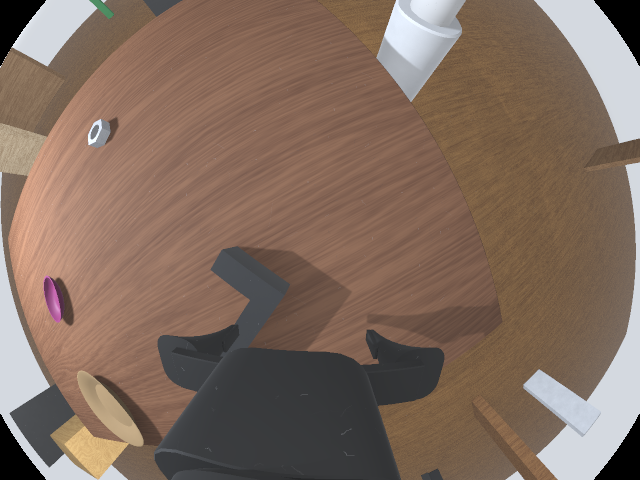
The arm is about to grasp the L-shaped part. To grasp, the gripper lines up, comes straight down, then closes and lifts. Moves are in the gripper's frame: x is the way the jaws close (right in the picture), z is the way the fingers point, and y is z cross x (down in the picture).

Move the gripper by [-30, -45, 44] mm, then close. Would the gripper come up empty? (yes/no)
yes

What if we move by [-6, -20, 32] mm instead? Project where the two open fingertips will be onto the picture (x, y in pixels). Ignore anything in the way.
[244, 287] and [351, 290]

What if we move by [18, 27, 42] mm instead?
[279, 339] and [374, 339]

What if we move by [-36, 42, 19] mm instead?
[210, 359] and [307, 371]

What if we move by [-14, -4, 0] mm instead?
[218, 321] and [343, 329]

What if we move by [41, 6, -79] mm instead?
[289, 450] and [497, 414]

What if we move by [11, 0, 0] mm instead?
[256, 331] and [383, 333]

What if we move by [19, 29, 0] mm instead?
[270, 370] and [389, 369]
